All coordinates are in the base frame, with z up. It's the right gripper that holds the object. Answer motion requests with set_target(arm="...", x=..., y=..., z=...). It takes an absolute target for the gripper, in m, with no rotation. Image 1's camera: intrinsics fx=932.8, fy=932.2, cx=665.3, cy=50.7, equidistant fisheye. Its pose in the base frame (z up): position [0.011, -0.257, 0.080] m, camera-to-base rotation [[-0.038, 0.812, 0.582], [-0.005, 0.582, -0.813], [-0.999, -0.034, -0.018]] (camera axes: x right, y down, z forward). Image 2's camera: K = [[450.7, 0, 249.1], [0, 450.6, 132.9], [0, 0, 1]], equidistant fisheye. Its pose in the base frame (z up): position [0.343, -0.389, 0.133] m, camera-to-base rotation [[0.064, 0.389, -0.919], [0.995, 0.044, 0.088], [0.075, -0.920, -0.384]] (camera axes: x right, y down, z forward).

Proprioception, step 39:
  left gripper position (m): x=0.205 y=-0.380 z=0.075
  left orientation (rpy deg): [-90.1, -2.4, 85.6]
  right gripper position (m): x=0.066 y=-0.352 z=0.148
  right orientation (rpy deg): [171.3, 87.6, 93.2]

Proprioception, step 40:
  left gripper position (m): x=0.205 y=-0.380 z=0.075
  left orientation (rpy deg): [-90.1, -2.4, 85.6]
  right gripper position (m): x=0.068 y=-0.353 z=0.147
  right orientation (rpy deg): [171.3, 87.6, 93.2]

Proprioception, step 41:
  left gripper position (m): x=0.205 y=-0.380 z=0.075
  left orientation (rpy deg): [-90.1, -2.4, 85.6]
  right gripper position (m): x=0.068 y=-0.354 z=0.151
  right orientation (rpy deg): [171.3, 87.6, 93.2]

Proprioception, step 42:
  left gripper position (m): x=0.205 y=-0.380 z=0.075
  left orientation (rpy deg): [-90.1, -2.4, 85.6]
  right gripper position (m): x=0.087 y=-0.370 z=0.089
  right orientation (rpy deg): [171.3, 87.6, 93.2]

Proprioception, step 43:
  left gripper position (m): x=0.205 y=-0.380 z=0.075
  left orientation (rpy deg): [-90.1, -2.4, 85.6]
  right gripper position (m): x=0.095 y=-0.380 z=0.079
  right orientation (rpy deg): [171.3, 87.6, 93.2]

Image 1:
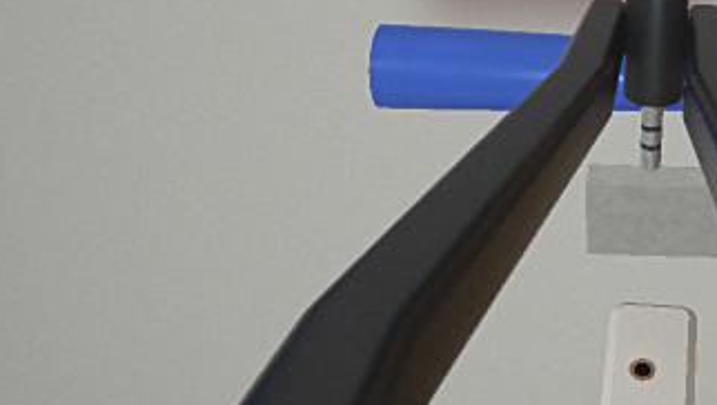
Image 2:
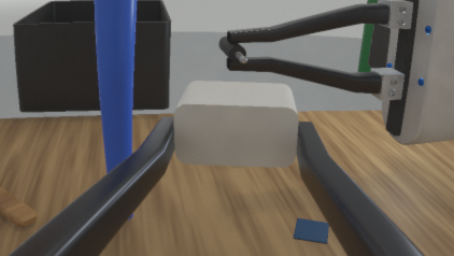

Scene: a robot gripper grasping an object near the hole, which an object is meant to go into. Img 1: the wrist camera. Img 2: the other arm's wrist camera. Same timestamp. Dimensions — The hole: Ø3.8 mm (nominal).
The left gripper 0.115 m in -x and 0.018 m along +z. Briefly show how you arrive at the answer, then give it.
Now at x=0.205 y=-0.380 z=0.075
Move by x=-0.115 y=0.000 z=0.018
x: 0.205 - 0.115 = 0.090
y: -0.380 + 0.000 = -0.380
z: 0.075 + 0.018 = 0.093
So: set_target(arm="left", x=0.090, y=-0.380, z=0.093)
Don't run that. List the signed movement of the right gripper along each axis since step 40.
x=0.027 y=-0.027 z=-0.068
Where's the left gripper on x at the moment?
0.205
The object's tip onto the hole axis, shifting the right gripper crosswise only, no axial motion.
set_target(arm="right", x=0.095, y=-0.380, z=0.079)
